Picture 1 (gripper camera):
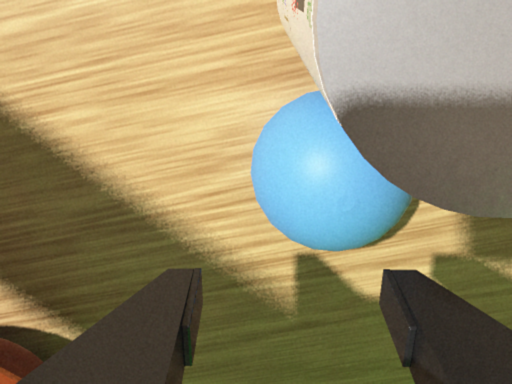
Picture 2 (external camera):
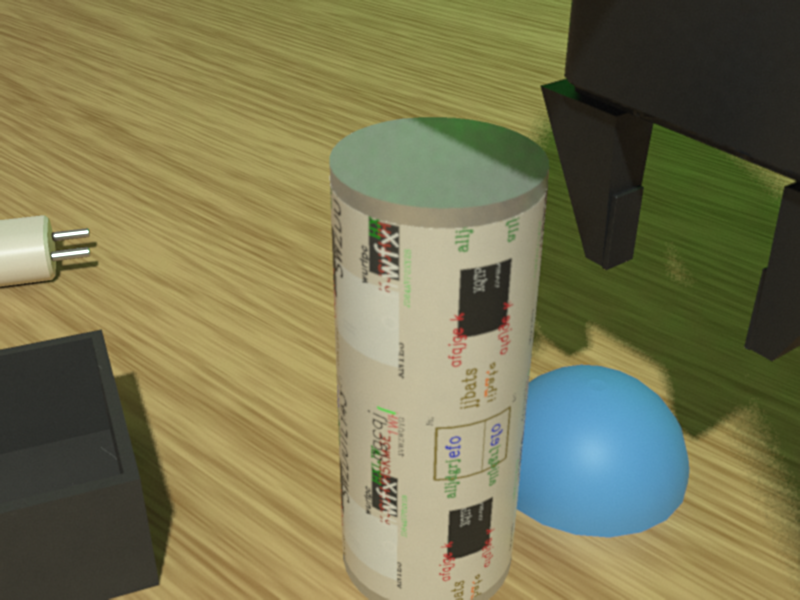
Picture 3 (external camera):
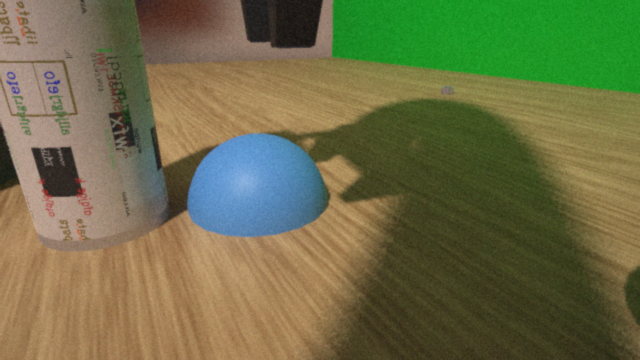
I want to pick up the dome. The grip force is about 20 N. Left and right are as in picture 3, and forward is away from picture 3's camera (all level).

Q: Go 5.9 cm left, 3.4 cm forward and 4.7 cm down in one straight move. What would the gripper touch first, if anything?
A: The can
